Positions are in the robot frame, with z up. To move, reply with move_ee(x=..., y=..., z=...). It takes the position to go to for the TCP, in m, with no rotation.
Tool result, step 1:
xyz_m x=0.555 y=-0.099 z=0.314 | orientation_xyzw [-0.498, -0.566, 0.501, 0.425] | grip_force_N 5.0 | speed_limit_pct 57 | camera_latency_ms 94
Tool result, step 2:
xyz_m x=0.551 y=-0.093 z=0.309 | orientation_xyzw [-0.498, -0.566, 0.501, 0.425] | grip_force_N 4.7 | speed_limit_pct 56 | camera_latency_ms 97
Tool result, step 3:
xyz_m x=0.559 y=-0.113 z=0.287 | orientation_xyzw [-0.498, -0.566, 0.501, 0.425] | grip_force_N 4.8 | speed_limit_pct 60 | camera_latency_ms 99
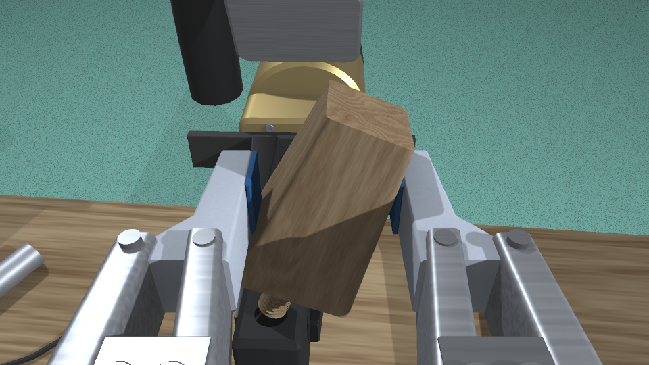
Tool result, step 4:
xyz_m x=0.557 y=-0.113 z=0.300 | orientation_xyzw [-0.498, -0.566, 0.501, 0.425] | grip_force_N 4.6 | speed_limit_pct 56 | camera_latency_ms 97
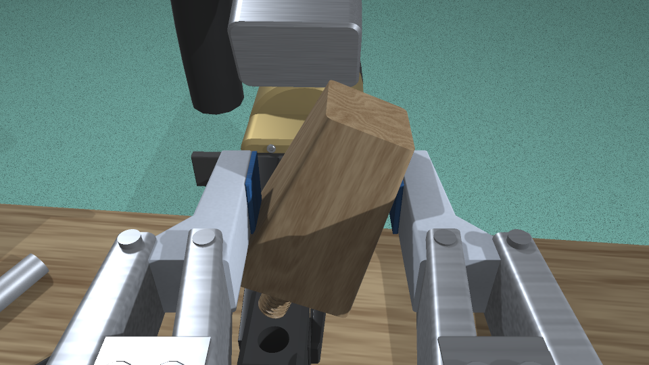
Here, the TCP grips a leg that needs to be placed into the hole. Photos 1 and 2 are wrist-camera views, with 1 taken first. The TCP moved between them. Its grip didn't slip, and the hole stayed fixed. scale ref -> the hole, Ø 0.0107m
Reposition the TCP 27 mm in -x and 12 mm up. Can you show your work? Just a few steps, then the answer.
Now at x=0.557 y=-0.113 z=0.300
Move by x=-0.027 y=0.000 z=0.012
x: 0.557 - 0.027 = 0.530
y: -0.113 + 0.000 = -0.113
z: 0.300 + 0.012 = 0.312
So: move_ee(x=0.530, y=-0.113, z=0.312)
